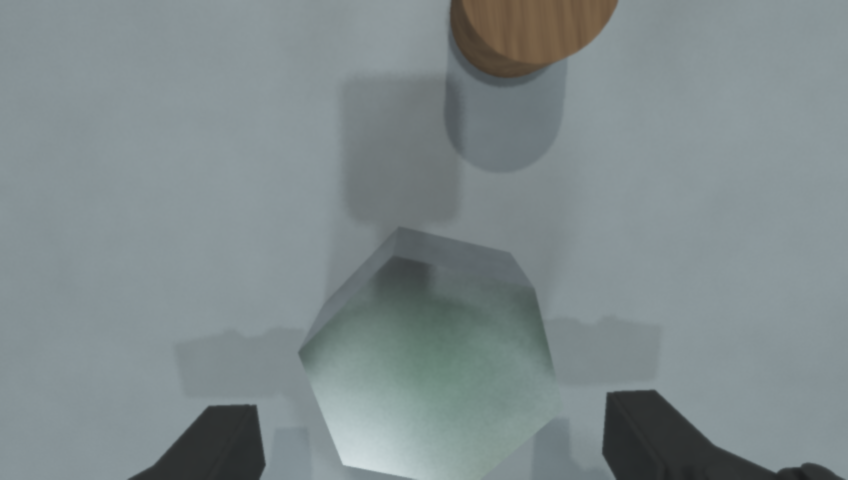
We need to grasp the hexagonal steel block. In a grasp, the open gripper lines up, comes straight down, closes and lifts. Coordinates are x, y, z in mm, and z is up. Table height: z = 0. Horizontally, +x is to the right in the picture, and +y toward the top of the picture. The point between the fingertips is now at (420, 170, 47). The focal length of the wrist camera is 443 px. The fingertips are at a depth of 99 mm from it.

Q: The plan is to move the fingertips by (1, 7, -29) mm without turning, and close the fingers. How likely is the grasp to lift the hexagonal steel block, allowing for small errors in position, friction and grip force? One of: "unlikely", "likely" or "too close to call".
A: likely

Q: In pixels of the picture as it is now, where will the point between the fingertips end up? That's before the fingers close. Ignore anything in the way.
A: (434, 337)

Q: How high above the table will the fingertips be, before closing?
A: 18 mm

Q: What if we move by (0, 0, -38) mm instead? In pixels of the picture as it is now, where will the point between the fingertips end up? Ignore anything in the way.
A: (429, 345)
